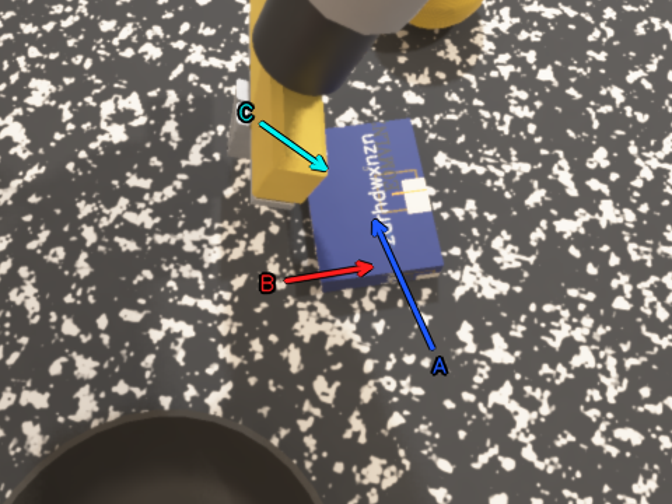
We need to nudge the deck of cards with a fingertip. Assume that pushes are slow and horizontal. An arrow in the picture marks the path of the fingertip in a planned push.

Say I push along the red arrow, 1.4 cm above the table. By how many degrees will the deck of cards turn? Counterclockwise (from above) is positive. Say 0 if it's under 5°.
31
